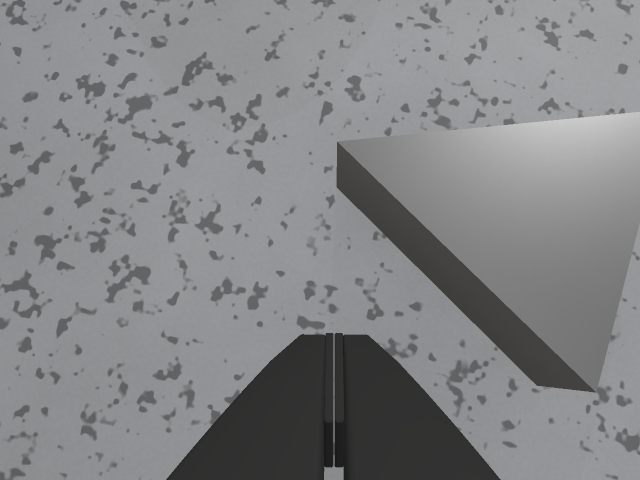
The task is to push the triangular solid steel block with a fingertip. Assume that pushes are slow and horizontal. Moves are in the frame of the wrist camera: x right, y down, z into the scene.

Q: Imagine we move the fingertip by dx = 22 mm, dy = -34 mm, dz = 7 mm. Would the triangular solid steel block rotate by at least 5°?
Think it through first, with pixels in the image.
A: The push goes from [334, 355] to [433, 194].
In the image, it goes mostly up.
The center of mass is at [507, 226]. Projected to the push's height, it's at [501, 230].
The push's line passes left of the center of mass.
Pushing up, left of the center of mass, turns it clockwise.
Answer: Yes

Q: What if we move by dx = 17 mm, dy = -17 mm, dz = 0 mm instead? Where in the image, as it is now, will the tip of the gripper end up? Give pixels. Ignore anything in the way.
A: [414, 275]

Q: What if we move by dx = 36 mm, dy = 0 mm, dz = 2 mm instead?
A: [500, 353]
